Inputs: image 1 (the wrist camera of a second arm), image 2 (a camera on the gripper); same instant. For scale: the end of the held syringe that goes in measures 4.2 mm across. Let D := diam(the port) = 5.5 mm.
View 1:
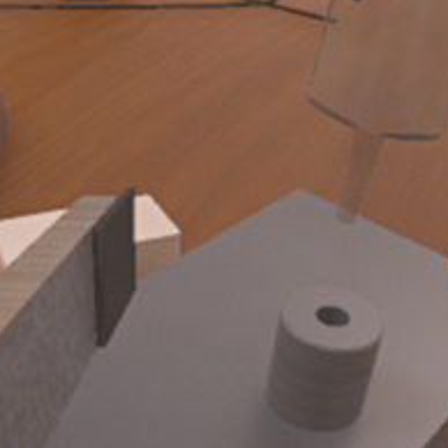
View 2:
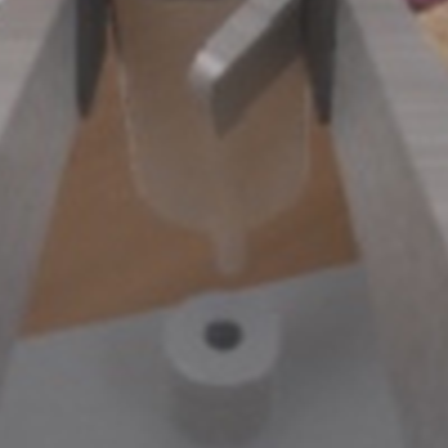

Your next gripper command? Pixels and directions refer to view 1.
Swing the held syringe's back end 4° left and 4° closer to the camera, pivoting on its tip. Move the held syringe 0.2 cm right and 0.1 cm closer to the camera. Then guide it straight in.

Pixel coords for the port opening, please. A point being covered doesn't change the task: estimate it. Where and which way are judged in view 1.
(332, 316)

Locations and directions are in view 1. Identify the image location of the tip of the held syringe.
(344, 218)

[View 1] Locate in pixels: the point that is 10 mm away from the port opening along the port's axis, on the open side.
(345, 262)

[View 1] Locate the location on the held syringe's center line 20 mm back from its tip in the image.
(381, 92)

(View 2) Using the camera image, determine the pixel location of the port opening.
(223, 335)

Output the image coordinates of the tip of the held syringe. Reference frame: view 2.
(230, 266)

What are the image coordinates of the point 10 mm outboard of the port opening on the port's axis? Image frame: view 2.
(225, 289)

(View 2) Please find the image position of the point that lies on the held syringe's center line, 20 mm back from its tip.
(220, 152)

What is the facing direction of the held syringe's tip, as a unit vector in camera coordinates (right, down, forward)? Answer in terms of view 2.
[0.06, 0.83, 0.56]

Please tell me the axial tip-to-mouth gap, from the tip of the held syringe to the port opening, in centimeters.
1.7

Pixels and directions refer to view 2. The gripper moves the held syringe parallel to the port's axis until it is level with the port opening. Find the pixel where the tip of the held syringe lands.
(226, 344)

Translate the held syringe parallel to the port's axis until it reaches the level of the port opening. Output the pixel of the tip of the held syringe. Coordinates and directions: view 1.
(323, 311)
